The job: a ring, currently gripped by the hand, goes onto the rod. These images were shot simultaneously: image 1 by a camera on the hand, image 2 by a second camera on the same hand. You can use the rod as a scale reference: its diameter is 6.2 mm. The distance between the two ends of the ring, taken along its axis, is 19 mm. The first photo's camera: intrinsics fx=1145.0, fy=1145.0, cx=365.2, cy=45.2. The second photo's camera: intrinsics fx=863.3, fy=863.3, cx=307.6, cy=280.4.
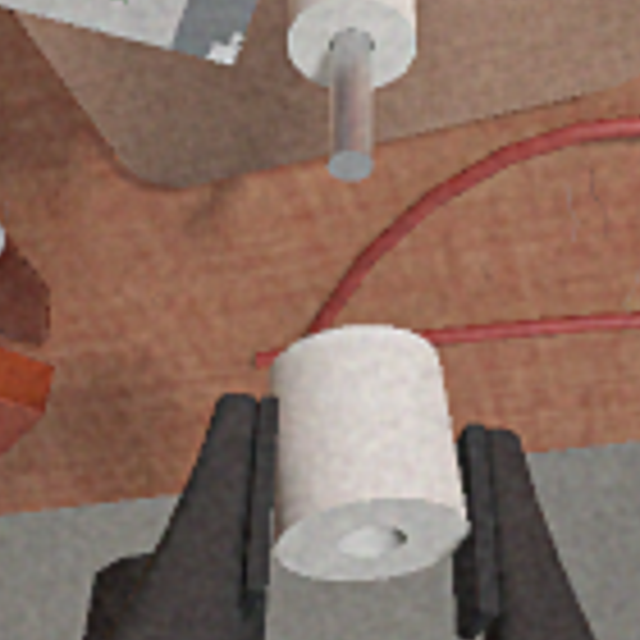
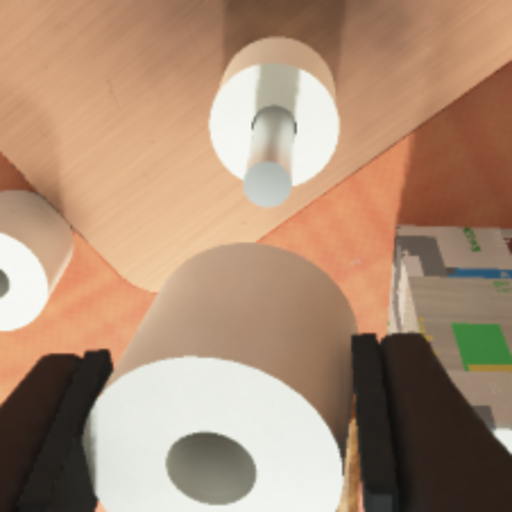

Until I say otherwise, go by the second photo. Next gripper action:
Swing the ring's tail end 6° right, pivoting on its leading end. Move the ring 0.5 mm left and 2.6 mm towards the camera. Then slide it straight on.
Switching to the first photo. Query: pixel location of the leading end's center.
(353, 371)
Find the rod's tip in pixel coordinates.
(350, 166)
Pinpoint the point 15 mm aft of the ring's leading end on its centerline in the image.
(368, 500)
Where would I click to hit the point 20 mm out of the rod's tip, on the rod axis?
(348, 288)
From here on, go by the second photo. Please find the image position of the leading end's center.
(254, 336)
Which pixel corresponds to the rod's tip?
(267, 184)
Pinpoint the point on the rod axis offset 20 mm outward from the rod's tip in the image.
(259, 251)
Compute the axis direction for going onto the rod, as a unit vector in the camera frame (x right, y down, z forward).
[0.00, -0.45, 0.89]
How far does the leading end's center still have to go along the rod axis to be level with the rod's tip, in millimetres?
33.2 mm
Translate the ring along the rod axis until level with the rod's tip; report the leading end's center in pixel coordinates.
(269, 204)
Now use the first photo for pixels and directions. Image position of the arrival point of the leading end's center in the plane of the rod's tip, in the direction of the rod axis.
(355, 153)
